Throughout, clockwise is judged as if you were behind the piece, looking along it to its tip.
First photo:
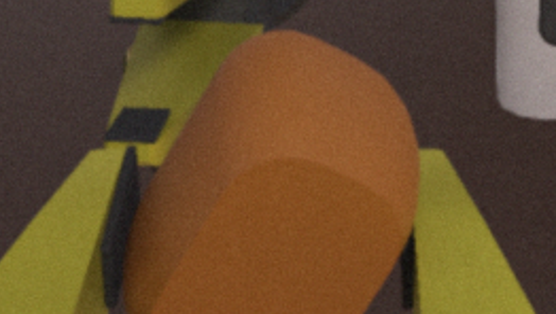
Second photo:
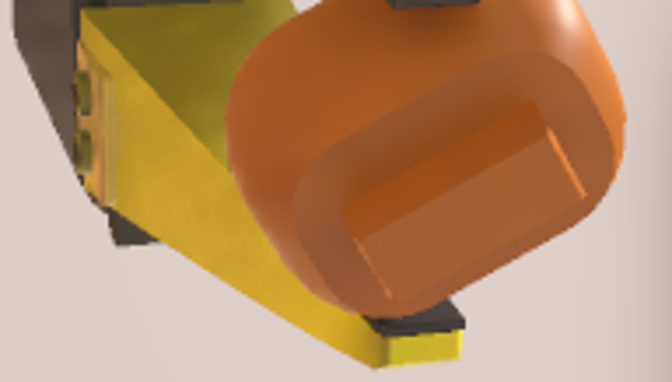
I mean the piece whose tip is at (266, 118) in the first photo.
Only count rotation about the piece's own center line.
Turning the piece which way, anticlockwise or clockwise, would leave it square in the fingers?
Anticlockwise
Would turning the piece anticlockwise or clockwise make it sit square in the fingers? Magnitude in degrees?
Anticlockwise, 30 deg
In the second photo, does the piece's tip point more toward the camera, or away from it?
Toward
